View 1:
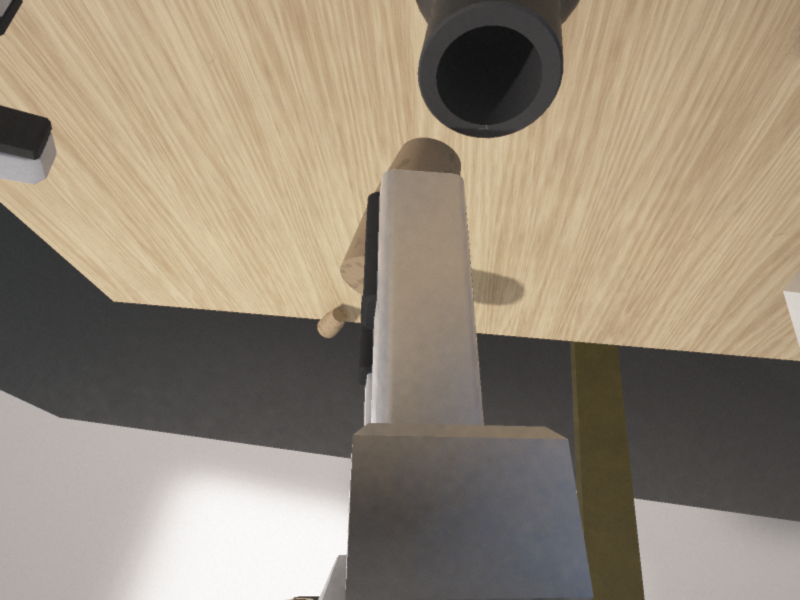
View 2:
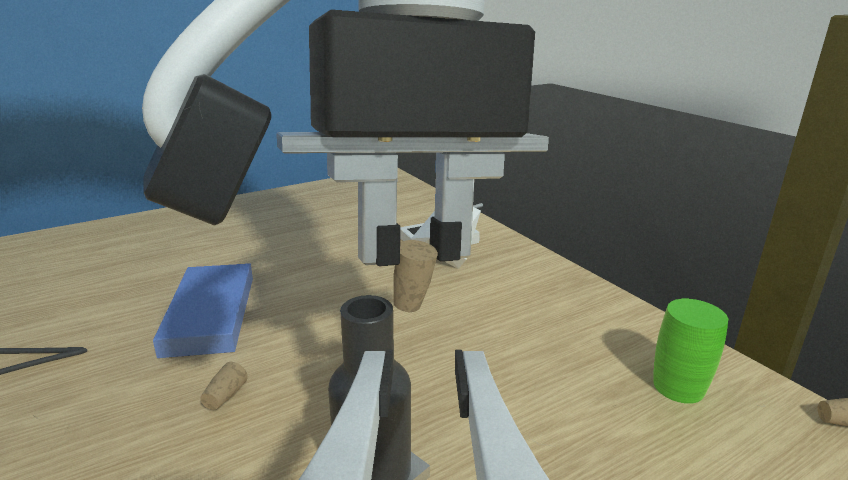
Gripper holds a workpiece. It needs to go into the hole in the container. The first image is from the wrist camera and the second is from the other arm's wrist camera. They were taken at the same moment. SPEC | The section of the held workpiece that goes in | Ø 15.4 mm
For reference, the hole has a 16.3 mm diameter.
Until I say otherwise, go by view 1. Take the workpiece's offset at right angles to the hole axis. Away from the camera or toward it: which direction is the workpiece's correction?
Toward the camera.

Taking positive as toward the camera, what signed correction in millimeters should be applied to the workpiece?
+15.2 mm

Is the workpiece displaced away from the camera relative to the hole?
Yes

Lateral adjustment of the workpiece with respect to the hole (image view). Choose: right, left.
Right

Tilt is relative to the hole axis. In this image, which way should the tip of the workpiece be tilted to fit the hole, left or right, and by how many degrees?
Left, 7 degrees

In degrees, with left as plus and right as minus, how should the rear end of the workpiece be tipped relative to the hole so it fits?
-7°

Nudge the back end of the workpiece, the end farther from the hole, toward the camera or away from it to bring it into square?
Toward the camera

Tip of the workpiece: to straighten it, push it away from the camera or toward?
Away

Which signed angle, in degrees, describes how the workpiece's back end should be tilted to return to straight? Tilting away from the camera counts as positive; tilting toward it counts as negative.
-7°
